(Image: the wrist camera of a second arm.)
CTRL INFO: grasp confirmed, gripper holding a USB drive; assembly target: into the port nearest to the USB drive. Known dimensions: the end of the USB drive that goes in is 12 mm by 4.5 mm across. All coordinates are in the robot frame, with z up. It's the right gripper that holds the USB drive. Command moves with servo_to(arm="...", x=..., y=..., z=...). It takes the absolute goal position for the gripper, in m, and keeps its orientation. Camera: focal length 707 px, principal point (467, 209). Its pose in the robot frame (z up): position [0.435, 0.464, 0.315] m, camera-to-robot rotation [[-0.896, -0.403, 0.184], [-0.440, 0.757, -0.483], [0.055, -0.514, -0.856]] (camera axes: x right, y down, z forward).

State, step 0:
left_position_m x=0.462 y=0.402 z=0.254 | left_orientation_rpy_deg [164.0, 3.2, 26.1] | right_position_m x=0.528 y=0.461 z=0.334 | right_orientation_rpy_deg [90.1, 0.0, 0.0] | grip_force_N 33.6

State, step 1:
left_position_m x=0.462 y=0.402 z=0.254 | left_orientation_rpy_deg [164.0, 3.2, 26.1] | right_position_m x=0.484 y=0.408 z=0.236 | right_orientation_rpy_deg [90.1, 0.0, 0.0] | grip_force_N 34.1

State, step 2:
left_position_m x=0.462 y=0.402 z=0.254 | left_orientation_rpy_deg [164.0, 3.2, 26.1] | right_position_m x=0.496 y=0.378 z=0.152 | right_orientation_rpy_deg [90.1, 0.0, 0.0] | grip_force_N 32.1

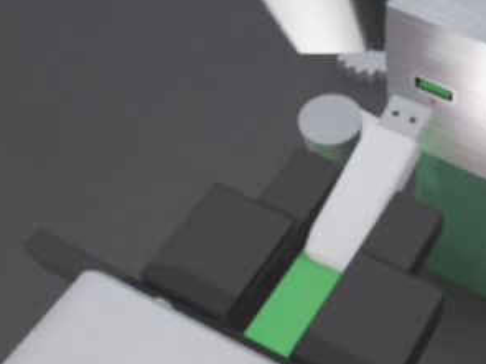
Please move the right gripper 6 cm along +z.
servo_to(arm="right", x=0.496, y=0.378, z=0.212)

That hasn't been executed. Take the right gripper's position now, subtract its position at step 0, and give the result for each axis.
x=-0.032 y=-0.083 z=-0.182

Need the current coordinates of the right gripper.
x=0.496 y=0.378 z=0.152
